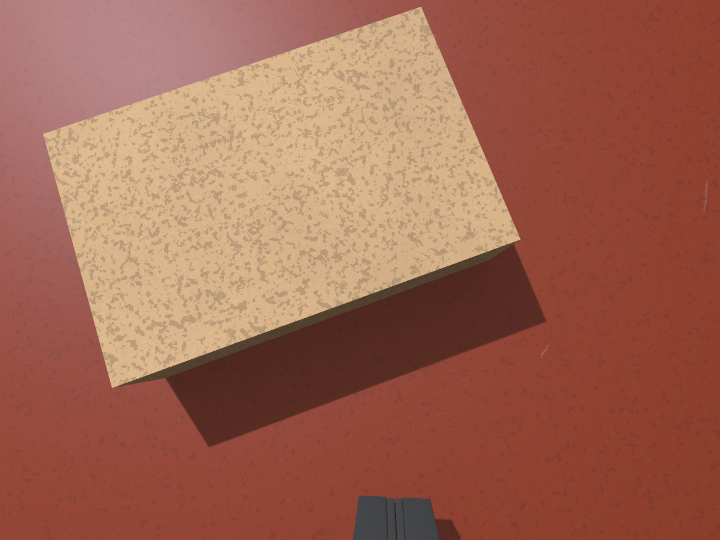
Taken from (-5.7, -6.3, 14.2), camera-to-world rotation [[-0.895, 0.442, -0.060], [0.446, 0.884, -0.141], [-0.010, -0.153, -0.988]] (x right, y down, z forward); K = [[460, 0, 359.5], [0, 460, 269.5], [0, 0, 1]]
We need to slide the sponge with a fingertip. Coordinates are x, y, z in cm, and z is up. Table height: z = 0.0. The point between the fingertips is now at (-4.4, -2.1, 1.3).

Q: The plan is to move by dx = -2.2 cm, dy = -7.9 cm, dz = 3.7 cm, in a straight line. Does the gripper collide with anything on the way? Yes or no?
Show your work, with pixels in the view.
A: Path of the gripper's tip: (393, 510) to (325, 164)
Height above the table: 1.3 cm to 5.0 cm
Nothing is in the way.
Answer: No
